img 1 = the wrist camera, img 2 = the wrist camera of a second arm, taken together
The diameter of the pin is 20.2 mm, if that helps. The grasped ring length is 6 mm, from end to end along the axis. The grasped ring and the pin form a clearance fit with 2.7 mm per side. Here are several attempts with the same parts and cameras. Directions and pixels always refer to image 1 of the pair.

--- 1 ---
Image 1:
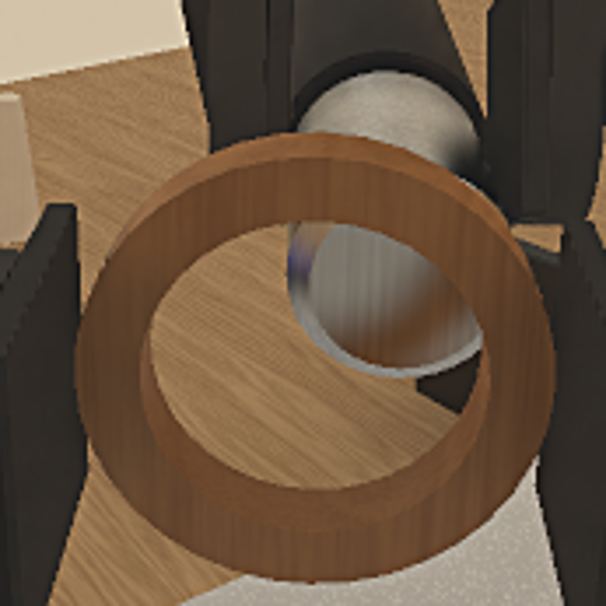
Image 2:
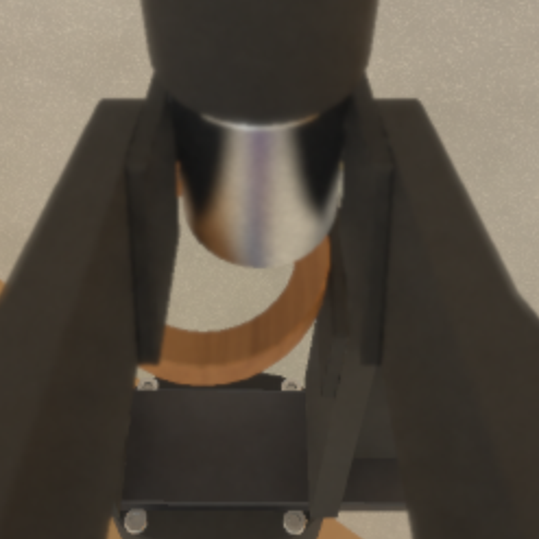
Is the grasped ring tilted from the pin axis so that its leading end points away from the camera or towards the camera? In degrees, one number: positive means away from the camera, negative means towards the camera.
1.0

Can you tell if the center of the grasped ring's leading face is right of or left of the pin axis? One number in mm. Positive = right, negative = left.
-8

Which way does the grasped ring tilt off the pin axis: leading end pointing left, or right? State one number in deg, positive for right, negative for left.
1.4

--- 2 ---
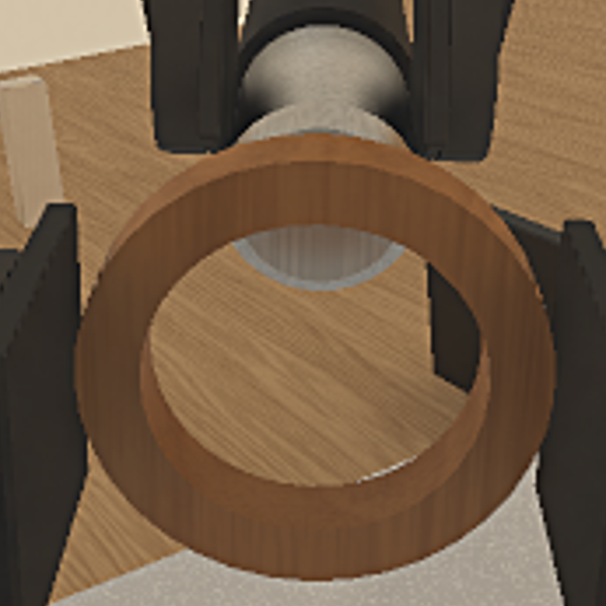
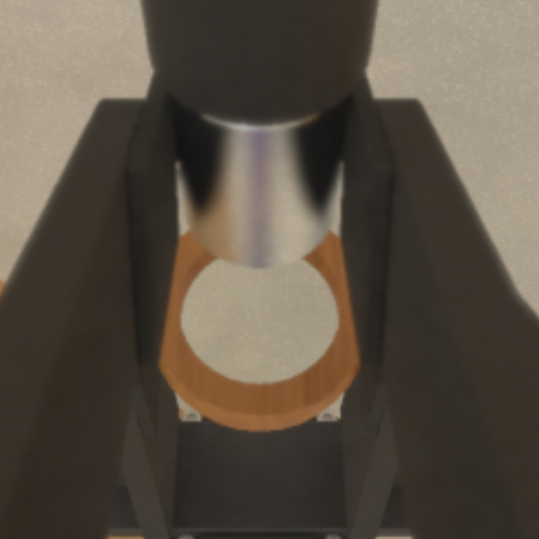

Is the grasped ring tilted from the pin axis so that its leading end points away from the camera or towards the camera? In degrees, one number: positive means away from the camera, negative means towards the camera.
0.0

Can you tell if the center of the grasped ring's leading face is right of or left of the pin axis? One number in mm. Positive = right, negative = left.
0

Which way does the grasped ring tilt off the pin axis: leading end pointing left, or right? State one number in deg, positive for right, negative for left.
0.0
